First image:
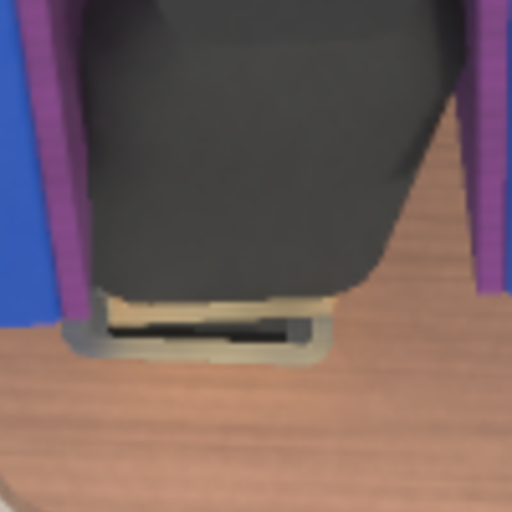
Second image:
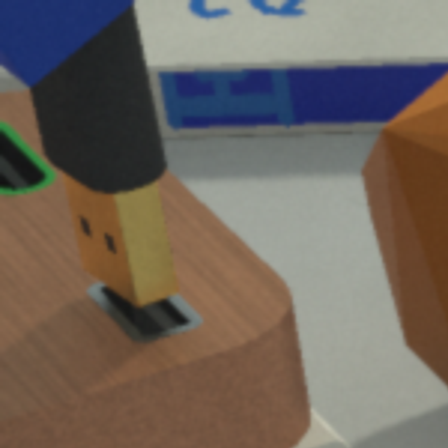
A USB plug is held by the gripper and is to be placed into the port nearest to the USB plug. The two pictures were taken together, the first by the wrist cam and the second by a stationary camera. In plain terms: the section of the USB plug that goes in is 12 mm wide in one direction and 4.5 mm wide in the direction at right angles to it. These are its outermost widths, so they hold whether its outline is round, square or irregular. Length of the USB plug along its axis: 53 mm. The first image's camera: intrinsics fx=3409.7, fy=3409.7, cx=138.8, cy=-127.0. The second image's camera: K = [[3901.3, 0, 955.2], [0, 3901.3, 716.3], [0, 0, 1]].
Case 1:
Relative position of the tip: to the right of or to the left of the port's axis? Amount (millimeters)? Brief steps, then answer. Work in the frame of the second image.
Tip at [131, 282], port at [144, 306]
Gap along the axis ≈ 2.3 mm
Pushed straight in, it lands at [135, 303]
Its miss has a component of 8.3 px left
Scale that way ≈ 10.72 px/mm
Offset = 8.3 / 10.72 = 0.8 mm
Answer: 0.8 mm left

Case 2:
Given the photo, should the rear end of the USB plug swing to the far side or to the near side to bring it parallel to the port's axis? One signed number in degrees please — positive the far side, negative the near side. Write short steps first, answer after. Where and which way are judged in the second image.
If it were straight, the USB plug would be seen about 64° from end-on
It's seen about 66° from end-on
Its rear end leans 66 - 64 = 2° to the far side, so its tip points to the near side
Answer: -2

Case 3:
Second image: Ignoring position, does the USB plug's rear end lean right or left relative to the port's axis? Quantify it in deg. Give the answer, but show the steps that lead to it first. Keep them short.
Tip at [131, 282]
20 mm back along its center line: [89, 85]
If it were straight, that would be at [93, 88]
The difference has a component of 3.9 px left
At about 11.08 px/mm, that's 3.9 / 11.08 = 0.4 mm
Its rear end leans asin(0.4 / 20) = 1° that way, so its tip points right
Answer: 1° left

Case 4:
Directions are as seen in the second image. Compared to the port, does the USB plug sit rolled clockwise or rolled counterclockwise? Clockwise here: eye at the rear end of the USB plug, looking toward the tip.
Counterclockwise

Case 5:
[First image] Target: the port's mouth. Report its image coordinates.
[198, 296]

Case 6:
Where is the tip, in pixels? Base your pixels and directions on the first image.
[218, 279]

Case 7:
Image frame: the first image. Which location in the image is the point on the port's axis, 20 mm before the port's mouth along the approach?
[197, 209]

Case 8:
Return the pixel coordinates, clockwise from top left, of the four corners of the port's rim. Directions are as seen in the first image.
[86, 249], [313, 258], [311, 345], [82, 336]

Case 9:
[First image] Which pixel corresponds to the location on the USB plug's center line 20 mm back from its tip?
[239, 188]

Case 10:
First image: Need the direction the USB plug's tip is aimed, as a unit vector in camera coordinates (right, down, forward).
[-0.03, 0.33, 0.94]

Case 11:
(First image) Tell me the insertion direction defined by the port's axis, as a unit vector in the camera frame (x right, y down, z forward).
[0.02, 0.33, 0.95]

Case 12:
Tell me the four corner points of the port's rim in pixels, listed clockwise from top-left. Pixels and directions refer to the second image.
[97, 288], [144, 275], [192, 323], [144, 338]

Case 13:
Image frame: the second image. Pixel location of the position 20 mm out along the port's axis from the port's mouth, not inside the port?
[107, 113]

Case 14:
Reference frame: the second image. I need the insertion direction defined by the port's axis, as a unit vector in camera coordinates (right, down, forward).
[0.05, 0.83, 0.56]

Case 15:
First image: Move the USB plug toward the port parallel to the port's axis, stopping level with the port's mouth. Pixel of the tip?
[218, 288]

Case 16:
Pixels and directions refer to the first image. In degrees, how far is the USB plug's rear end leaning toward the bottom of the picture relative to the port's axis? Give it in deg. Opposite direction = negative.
0
